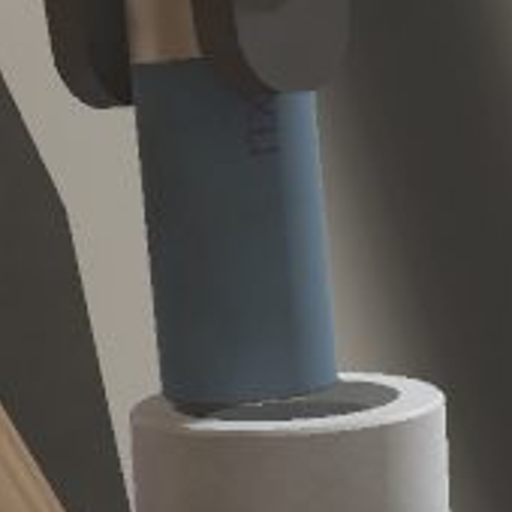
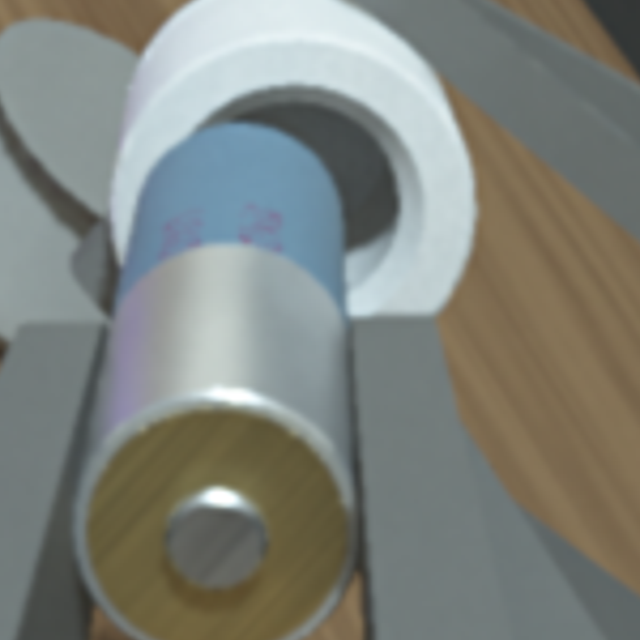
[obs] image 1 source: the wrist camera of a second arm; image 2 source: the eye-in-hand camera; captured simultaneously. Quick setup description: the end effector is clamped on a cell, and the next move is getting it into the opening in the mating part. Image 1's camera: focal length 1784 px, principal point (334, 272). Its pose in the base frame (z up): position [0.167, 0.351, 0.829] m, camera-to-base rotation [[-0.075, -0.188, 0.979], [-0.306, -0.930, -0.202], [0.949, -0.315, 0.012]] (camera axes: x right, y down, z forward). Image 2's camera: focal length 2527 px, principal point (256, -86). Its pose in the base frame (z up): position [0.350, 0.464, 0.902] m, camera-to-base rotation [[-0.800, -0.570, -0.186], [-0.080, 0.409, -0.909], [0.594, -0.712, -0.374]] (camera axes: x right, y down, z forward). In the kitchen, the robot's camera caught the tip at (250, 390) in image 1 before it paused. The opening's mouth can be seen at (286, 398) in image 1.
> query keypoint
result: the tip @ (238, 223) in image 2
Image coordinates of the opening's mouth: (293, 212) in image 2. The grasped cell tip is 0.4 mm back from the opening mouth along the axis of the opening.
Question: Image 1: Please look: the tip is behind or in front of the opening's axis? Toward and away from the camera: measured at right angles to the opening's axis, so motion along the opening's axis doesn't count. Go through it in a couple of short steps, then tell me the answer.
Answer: Image 1: tip at (250, 390), opening at (286, 398)
Image 2: tip at (238, 223), opening at (293, 212)
Let g be the gap along the axis, d the offset away from image 1's camera, and s the offset to the right in image 1
s ≈ -2.9 mm
In image 1 it looks 0.8 mm out along the axis: 0.98 g + 0.18 d = 0.8
In image 2 it looks -3.8 mm across the axis (right is positive): -0.72 d + 0.69 s = -3.8
Solving: g = 0.4 mm, d = 2.5 mm
Final answer: behind
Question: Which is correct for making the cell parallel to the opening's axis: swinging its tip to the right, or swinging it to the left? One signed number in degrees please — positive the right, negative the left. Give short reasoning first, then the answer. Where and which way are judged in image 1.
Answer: Tip at (250, 390)
20 mm back along its center line: (228, 141)
If it were straight, that would be at (236, 141)
The difference has a component of 8.9 px to the left
At about 12.59 px/mm, that's 8.9 / 12.59 = 0.7 mm
Its back end leans asin(0.7 / 20) = 2° that way, so its tip points to the right
Final answer: -2
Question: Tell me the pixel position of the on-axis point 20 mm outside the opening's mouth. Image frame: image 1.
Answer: (273, 145)
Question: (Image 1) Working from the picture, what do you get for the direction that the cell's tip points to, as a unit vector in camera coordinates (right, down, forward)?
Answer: [0.09, 0.99, 0.10]
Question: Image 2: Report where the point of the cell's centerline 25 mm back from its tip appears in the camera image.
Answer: (229, 352)
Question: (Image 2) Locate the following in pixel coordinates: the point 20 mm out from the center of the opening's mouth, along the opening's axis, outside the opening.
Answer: (302, 303)
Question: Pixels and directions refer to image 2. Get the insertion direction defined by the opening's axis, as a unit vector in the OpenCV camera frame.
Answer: [-0.01, -0.16, 0.99]
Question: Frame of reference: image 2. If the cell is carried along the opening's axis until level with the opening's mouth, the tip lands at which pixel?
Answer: (238, 222)
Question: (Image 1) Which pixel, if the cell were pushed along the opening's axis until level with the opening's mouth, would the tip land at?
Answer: (250, 395)
